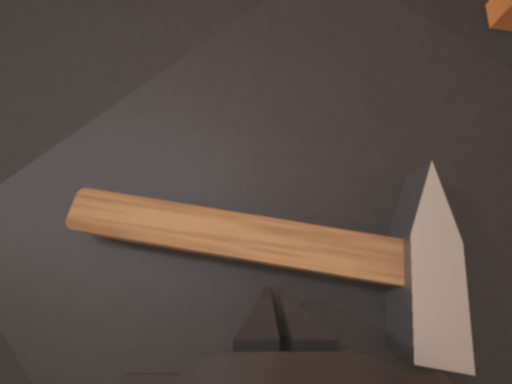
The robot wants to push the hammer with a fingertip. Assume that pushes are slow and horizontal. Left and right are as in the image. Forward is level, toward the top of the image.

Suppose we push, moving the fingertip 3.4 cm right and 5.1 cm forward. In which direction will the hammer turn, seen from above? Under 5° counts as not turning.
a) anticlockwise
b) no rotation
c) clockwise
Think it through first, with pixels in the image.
The push goes from (273, 298) to (333, 198).
In the image, it goes mostly up.
The center of mass is at (401, 269).
The push's line passes left of the center of mass.
Pushing up, left of the center of mass, turns it clockwise.
Answer: c

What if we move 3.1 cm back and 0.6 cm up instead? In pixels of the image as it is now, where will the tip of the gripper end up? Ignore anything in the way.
(275, 378)

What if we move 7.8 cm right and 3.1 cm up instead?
(488, 304)

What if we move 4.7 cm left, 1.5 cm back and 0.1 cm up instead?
(171, 334)

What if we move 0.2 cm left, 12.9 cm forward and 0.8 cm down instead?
(266, 90)

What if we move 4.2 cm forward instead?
(271, 214)
